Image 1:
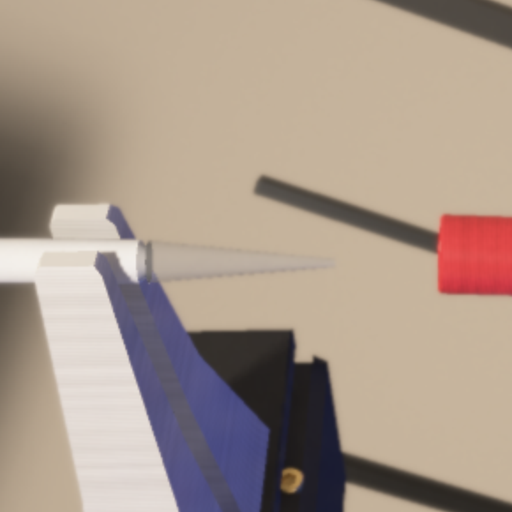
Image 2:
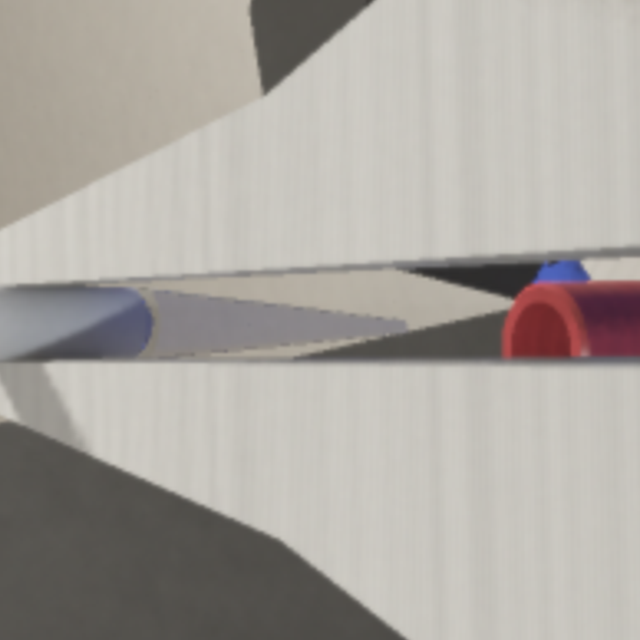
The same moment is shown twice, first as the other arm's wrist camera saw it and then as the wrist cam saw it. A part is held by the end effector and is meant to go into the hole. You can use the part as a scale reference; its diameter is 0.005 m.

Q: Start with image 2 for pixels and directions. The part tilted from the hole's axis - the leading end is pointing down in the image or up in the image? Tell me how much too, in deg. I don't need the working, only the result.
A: 1.9 deg down

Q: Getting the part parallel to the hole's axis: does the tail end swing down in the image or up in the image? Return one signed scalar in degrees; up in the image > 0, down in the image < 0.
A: -1.9

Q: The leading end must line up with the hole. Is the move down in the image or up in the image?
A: down
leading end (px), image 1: (335, 262)
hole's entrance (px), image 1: (438, 253)
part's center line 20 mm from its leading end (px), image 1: (162, 261)
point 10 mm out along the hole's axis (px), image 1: (355, 251)
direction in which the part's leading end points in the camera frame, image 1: [0.99, 0.01, 0.13]
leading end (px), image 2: (403, 326)
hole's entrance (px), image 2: (540, 347)
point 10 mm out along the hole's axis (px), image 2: (429, 351)
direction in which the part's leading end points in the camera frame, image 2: [0.92, 0.01, 0.40]
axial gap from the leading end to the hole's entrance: 12.3 mm
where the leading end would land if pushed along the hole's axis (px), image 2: (541, 322)
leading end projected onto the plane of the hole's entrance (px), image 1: (438, 266)

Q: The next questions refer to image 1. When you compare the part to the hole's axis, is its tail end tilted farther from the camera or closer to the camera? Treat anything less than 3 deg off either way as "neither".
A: neither

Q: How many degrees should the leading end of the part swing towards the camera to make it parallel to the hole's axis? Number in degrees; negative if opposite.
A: 1.3
